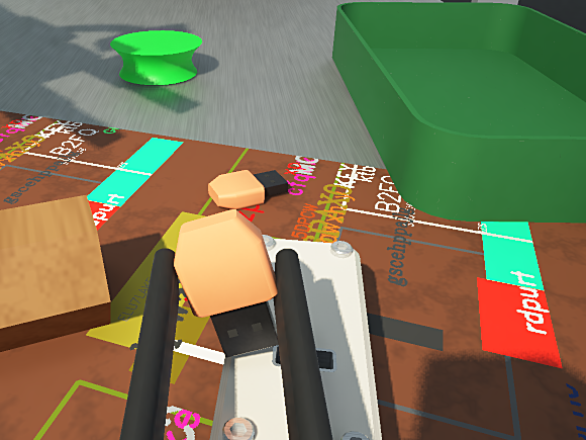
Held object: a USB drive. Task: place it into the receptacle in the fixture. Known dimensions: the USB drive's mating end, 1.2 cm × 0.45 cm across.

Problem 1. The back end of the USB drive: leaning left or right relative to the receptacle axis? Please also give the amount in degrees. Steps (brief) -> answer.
Tip at [252, 345]
30 mm back along its center line: [209, 223]
If it were straight, that would be at [256, 230]
The difference has a component of 50.1 px left
At about 5.17 px/mm, that's 50.1 / 5.17 = 9.7 mm
Its back end leans asin(9.7 / 30) = 19° that way, so its tip points right
Answer: Left, 19°
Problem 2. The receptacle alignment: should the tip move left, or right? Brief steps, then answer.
Tip at [252, 345], receptacle at [304, 357]
Gap along the axis ≈ 4.6 mm
Pushed straight in, it lands at [252, 360]
Its miss has a component of 52.0 px left
Scale that way ≈ 4.57 px/mm
Offset = 52.0 / 4.57 = 11.4 mm
Answer: Right
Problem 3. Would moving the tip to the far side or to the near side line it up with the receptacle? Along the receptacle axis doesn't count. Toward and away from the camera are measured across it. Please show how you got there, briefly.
Tip at [252, 345], receptacle at [304, 357]
Gap along the axis ≈ 4.6 mm
Pushed straight in, it lands at [252, 360]
Its miss has a component of 8.4 px to the near side
Scale that way ≈ 3.49 px/mm
Offset = 8.4 / 3.49 = 2.4 mm
Answer: Far side
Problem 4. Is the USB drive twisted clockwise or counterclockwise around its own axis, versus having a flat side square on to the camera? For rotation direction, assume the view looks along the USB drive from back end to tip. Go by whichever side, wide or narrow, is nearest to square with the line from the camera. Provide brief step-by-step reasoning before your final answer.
Across its tip, its midline runs from [226, 352] to [279, 338]
Square to the camera, that would run from [226, 355] to [278, 335]
So it's rolled about 11° clockwise
Answer: Clockwise
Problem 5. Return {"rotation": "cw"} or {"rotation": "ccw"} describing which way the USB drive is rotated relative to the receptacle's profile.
{"rotation": "ccw"}
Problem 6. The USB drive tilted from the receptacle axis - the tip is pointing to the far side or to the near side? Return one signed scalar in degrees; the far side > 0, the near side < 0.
-8
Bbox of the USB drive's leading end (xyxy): [225, 332, 280, 358]
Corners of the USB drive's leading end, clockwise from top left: [226, 345], [278, 332], [280, 345], [225, 358]
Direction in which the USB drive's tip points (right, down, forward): [0.30, 0.90, 0.32]
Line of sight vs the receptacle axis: 43°
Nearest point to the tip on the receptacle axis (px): [305, 342]
